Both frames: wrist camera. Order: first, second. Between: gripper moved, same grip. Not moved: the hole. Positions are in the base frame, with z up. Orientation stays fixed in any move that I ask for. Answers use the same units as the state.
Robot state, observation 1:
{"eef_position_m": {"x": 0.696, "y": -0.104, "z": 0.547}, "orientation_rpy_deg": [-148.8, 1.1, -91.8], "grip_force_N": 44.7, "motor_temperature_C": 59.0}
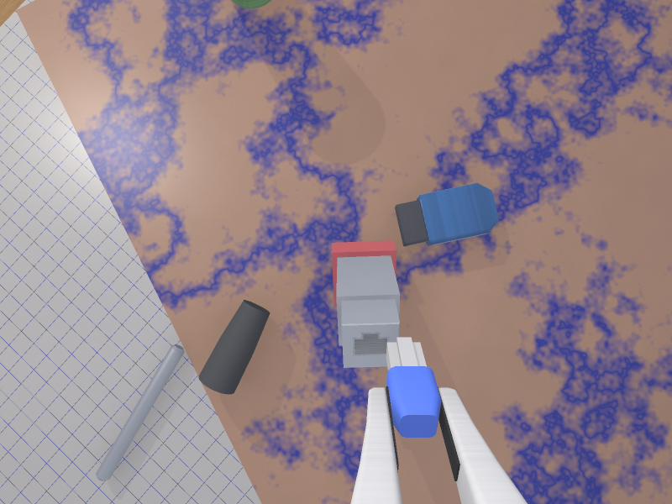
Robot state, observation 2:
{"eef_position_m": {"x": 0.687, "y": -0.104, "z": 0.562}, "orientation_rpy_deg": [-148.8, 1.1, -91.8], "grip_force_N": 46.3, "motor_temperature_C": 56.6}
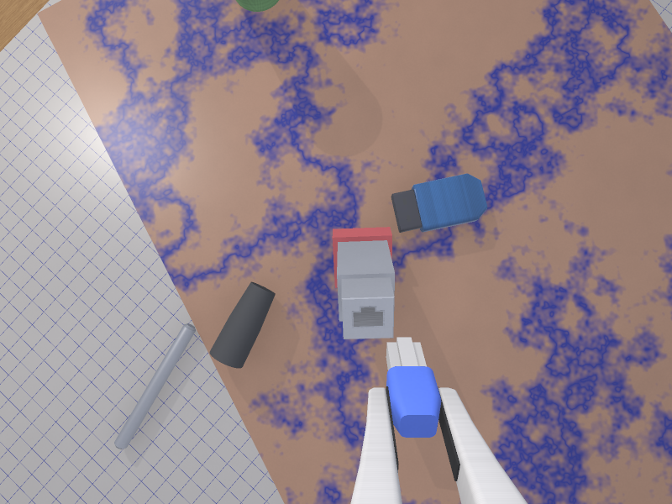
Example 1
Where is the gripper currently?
{"x": 0.687, "y": -0.104, "z": 0.562}
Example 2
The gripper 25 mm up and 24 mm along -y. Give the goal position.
{"x": 0.687, "y": -0.128, "z": 0.587}
